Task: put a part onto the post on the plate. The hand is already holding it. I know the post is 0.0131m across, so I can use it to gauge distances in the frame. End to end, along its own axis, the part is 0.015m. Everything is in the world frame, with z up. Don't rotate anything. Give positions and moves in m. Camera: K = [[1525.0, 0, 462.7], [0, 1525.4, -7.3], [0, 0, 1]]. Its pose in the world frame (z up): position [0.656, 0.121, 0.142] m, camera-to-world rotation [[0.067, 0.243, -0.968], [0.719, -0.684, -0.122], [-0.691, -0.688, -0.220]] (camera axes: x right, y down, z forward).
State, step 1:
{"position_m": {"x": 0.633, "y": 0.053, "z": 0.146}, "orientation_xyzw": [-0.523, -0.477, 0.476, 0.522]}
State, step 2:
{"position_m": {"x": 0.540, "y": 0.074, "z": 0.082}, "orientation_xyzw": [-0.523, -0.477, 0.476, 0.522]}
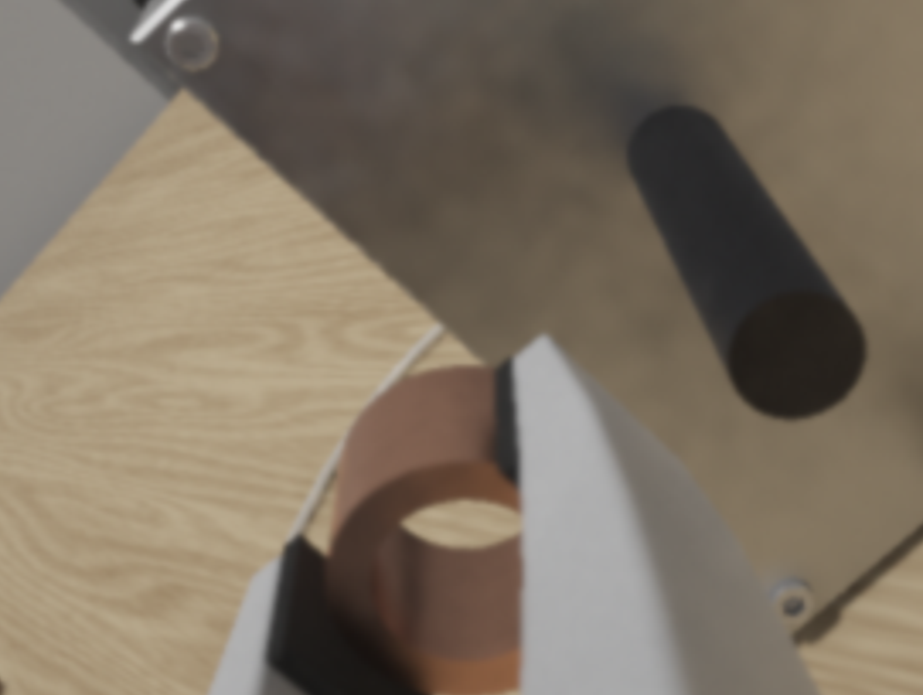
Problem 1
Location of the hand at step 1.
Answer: {"x": 0.633, "y": 0.053, "z": 0.146}
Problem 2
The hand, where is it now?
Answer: {"x": 0.540, "y": 0.074, "z": 0.082}
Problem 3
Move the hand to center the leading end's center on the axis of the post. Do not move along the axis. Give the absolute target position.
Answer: {"x": 0.540, "y": 0.102, "z": 0.067}
